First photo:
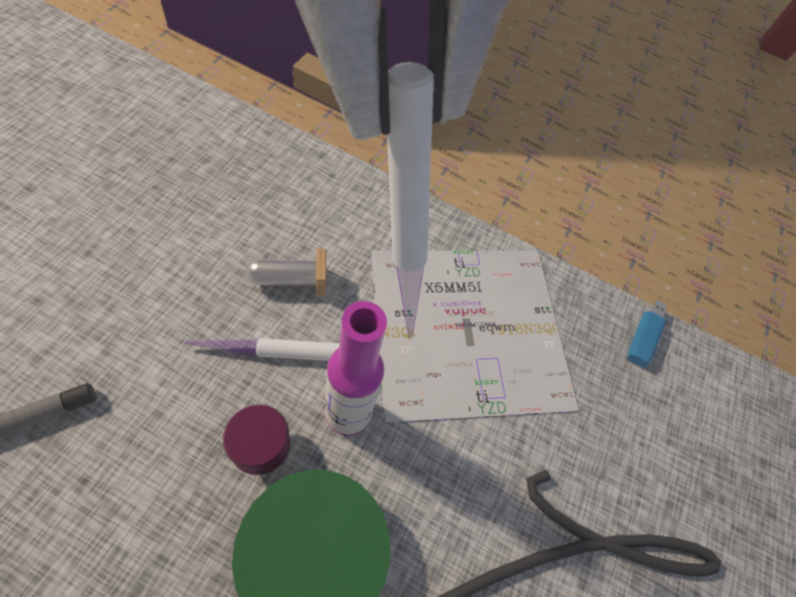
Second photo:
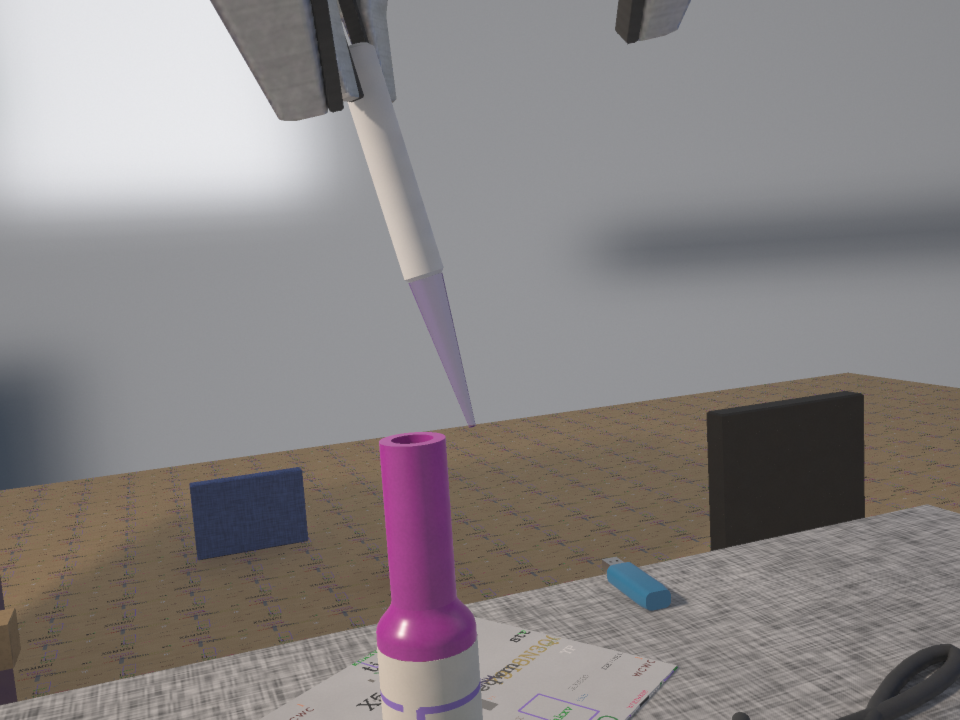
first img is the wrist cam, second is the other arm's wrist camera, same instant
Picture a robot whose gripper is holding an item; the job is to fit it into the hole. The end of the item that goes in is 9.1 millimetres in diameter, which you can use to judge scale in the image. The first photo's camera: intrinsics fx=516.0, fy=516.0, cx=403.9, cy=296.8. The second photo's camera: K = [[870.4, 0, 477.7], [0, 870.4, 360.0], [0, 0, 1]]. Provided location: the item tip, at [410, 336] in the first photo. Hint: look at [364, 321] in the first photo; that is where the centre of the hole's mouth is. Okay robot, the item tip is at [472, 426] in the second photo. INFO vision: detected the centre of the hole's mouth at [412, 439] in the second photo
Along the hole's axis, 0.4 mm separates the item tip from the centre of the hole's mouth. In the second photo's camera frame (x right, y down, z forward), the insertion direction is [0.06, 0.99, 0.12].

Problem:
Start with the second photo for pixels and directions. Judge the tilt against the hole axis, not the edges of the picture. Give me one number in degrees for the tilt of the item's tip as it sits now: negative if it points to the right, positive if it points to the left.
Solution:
-14°
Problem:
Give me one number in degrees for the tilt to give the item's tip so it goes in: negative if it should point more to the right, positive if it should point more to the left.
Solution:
+14°
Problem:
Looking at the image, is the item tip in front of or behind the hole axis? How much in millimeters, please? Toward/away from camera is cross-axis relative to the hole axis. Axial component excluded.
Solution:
Behind, 8.5 mm
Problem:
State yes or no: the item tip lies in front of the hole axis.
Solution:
No
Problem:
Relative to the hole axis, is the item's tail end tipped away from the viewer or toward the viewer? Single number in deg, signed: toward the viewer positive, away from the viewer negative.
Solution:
-1
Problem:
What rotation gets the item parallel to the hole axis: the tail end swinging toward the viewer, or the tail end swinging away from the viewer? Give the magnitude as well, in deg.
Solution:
Toward, 1°
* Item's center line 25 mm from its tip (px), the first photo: [410, 292]
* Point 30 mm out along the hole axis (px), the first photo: [371, 279]
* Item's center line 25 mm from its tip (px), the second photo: [443, 335]
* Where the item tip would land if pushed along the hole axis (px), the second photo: [472, 427]
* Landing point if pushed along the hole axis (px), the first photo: [410, 336]
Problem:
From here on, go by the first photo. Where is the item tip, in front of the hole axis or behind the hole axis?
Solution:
In front
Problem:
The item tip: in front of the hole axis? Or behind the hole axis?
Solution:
In front
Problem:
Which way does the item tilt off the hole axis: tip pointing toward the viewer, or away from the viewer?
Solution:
Toward
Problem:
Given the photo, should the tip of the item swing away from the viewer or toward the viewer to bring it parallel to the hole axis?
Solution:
Away
